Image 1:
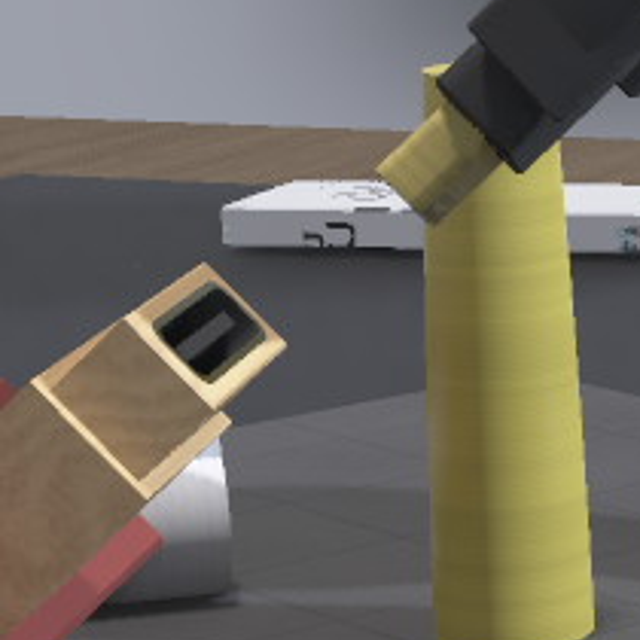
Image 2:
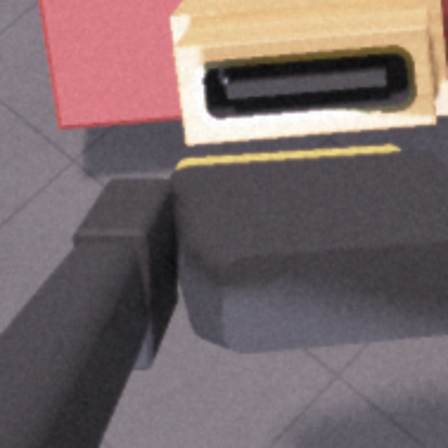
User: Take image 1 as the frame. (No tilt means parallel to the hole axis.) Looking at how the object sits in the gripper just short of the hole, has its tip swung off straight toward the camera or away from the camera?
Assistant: Its tip has swung 13.8° toward the camera.

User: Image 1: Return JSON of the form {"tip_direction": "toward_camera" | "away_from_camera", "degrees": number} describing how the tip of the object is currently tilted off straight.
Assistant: {"tip_direction": "toward_camera", "degrees": 13.8}

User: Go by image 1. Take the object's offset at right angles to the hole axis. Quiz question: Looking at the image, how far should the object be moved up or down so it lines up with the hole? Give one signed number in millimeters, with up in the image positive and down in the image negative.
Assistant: +4.6 mm

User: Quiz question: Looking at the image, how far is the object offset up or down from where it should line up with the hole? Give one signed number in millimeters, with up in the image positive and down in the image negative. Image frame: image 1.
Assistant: -4.6 mm

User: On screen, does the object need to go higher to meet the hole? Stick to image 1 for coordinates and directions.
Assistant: Yes
